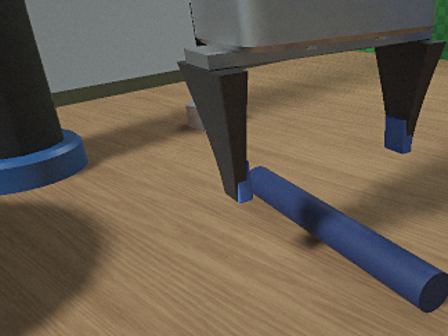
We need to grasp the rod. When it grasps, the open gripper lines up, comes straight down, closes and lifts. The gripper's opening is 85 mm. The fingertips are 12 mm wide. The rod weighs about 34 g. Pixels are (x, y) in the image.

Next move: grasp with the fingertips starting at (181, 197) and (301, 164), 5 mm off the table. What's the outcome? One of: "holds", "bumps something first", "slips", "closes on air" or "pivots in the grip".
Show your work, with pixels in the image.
Way in: clear.
Between the pads: nothing. They close 9 mm to the side of it.
Answer: closes on air
